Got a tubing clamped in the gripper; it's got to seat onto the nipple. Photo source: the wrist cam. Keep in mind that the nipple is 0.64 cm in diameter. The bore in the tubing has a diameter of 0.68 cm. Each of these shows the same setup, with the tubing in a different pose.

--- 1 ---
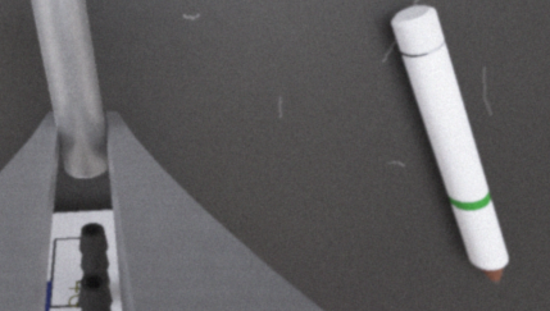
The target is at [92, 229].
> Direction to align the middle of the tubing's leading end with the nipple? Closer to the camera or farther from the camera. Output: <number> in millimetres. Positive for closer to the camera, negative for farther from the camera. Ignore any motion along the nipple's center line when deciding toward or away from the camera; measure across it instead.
4.0

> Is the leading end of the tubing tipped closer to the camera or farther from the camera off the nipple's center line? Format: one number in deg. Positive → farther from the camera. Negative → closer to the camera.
-1

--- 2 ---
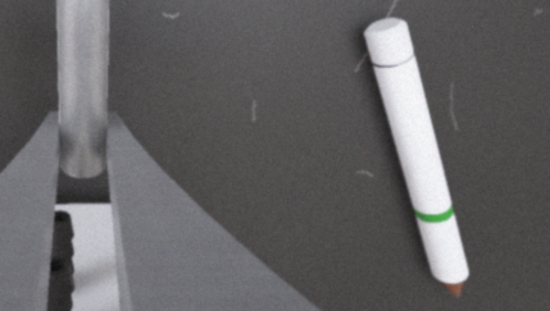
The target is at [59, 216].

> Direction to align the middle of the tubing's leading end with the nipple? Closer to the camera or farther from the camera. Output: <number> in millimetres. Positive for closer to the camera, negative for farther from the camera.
2.0

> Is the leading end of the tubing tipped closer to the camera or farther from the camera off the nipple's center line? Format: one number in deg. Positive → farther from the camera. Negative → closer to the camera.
0

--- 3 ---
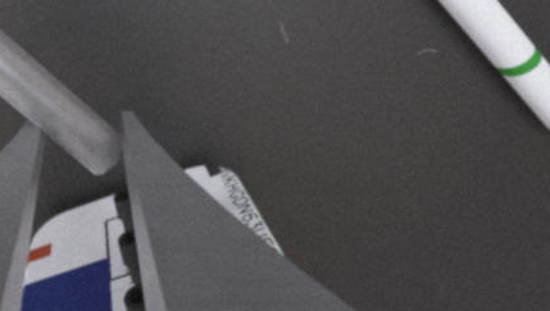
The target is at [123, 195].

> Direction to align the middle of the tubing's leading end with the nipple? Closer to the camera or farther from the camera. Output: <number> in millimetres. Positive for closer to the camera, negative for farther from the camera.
-2.7

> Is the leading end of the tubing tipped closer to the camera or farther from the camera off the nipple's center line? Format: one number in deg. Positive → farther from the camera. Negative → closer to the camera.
-5

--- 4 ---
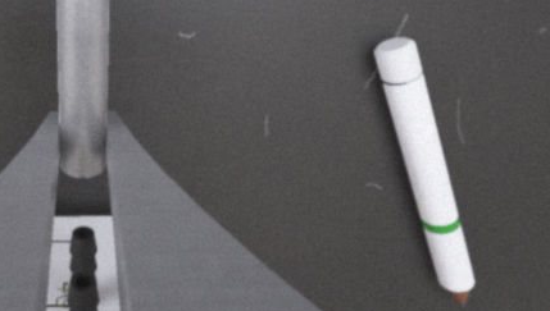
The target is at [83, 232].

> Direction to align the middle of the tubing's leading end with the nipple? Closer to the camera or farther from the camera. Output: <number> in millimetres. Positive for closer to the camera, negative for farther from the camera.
0.0

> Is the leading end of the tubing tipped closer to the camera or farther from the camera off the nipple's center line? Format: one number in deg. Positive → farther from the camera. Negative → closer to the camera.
0
